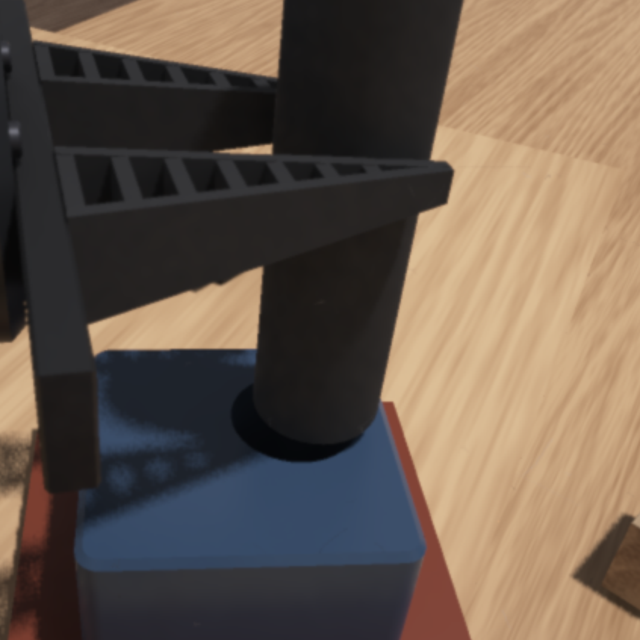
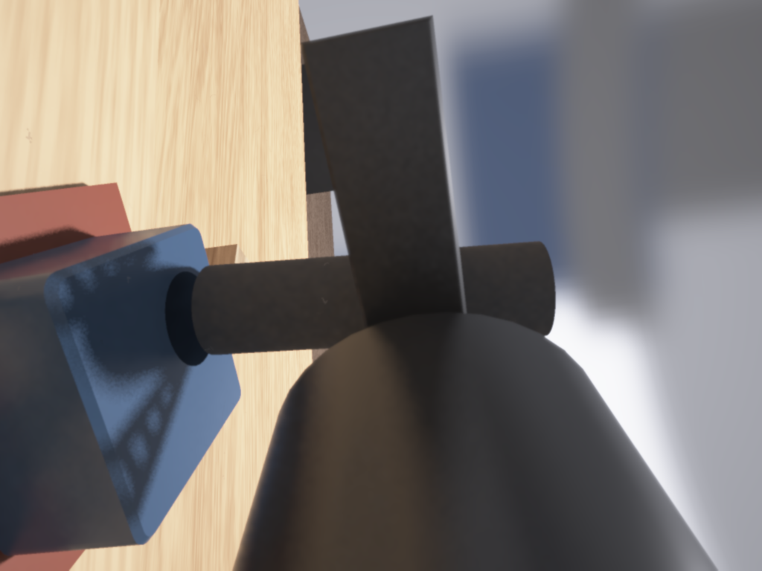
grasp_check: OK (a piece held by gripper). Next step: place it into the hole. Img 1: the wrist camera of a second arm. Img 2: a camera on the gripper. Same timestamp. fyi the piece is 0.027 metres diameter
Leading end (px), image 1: [315, 397]
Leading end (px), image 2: [213, 310]
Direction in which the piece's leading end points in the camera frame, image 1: [-0.03, 0.76, 0.65]
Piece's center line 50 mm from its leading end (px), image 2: [379, 299]
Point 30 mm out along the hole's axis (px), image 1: [308, 305]
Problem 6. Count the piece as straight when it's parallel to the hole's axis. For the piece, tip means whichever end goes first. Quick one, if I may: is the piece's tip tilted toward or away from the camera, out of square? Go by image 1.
Away
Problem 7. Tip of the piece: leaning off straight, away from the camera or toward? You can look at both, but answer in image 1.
Away
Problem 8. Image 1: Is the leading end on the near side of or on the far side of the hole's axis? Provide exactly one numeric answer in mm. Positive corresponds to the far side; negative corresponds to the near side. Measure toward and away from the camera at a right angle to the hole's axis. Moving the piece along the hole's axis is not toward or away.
1.4
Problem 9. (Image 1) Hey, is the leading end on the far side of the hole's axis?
Yes
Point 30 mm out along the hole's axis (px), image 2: [291, 306]
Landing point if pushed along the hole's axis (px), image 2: [197, 312]
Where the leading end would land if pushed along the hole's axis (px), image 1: [312, 415]
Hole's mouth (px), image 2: [191, 318]
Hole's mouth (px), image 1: [294, 416]
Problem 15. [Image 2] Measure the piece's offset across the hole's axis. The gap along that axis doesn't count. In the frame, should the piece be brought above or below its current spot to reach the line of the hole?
Below
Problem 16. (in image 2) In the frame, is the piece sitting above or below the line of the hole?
Above
